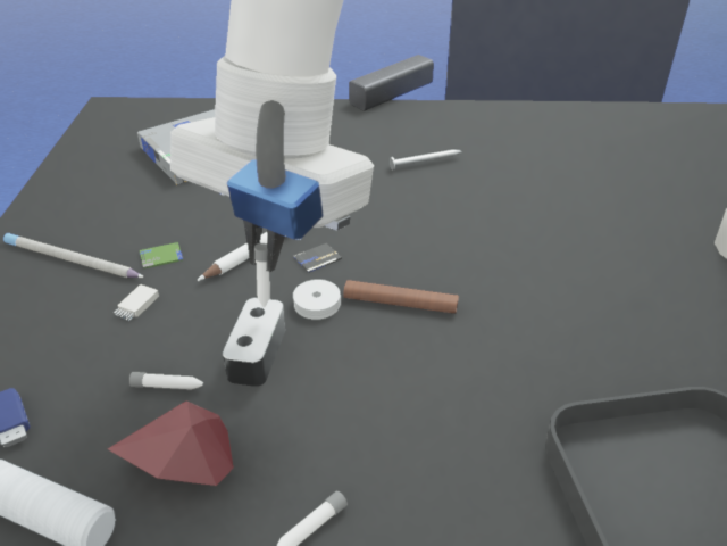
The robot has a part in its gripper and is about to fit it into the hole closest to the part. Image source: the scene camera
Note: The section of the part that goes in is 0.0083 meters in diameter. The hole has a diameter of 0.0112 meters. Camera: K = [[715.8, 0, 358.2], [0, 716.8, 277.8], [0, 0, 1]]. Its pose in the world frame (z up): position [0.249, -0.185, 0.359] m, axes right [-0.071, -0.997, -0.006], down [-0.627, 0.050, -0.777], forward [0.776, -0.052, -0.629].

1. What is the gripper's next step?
Tilt the part's top 4° to the left and 4° nearer to the camera, pivoting on its lower end. Shift the part 5 mm to the left and 6 mm further from the camera. Then guide it straight in.

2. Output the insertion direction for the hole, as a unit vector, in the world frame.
[0.00, 0.00, -1.00]

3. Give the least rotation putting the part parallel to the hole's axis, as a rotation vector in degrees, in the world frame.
[-4, -5, 0]

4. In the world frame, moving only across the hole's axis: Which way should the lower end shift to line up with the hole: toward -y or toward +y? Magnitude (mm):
+y, 6 mm

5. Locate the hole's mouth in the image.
[257, 312]

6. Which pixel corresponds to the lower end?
[264, 306]

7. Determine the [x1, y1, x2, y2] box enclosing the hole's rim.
[249, 307, 265, 317]

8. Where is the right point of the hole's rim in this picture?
[265, 311]

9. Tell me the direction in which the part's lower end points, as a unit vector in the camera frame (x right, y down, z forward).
[-0.05, 0.83, 0.56]

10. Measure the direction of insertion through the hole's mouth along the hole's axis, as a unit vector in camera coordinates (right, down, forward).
[0.01, 0.78, 0.63]

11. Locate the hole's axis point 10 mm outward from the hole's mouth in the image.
[256, 301]

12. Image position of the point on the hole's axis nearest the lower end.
[256, 302]
